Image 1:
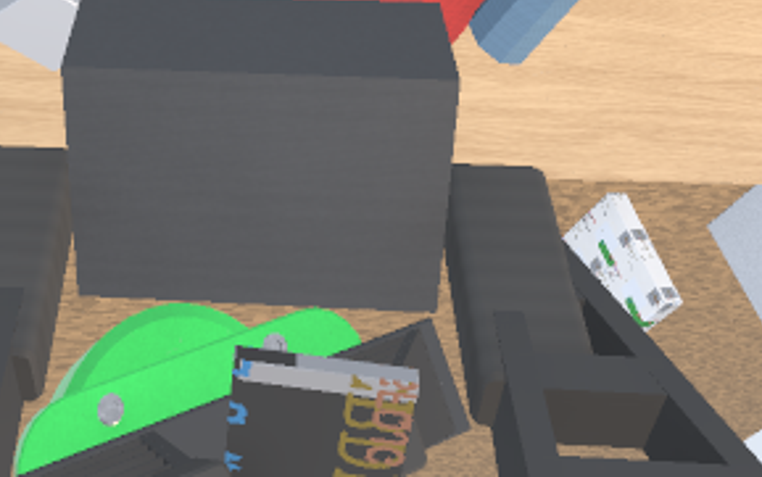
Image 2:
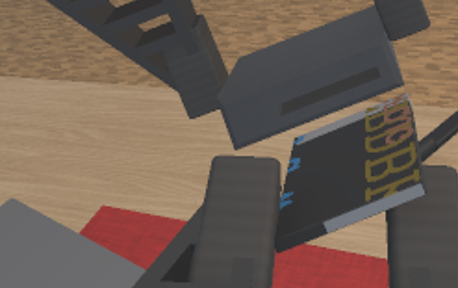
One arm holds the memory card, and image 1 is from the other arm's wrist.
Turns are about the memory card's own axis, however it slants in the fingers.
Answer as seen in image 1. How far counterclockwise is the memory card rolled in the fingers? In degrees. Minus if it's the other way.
-25
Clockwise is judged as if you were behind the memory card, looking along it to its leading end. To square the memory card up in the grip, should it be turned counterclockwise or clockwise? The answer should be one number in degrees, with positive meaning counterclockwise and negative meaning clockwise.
-25
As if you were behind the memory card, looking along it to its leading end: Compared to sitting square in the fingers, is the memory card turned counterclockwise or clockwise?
Counterclockwise
